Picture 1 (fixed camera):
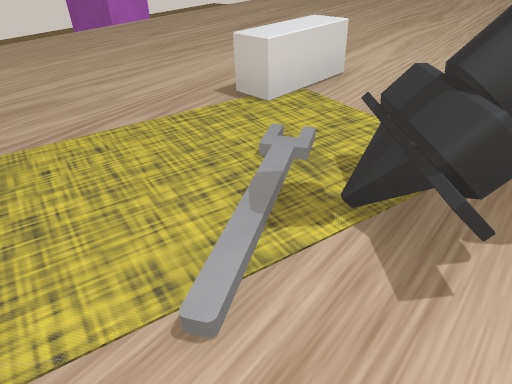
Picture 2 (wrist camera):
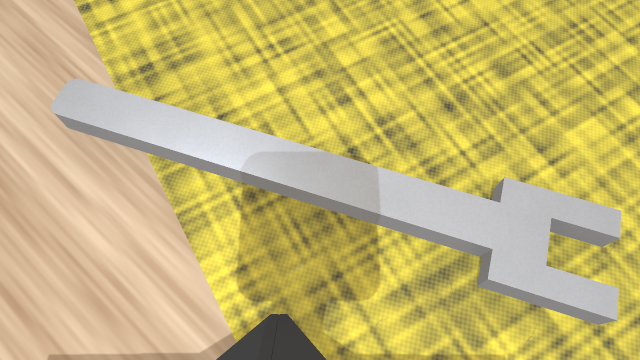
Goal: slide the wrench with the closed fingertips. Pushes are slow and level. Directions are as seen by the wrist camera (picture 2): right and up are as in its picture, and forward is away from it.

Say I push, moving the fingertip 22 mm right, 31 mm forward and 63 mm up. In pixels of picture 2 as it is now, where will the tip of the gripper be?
(347, 121)

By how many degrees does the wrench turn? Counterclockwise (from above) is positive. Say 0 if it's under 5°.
-20
